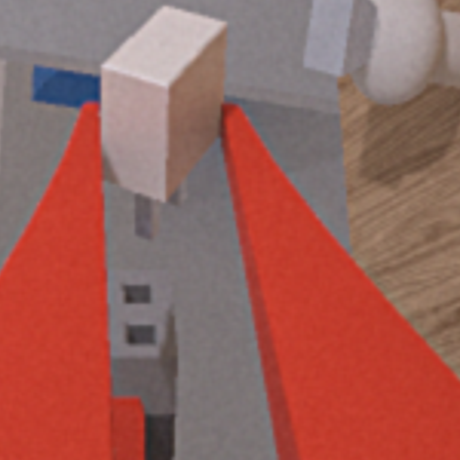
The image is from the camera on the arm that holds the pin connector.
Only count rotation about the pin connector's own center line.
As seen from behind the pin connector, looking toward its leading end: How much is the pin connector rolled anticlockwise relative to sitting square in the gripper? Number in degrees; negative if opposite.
-30
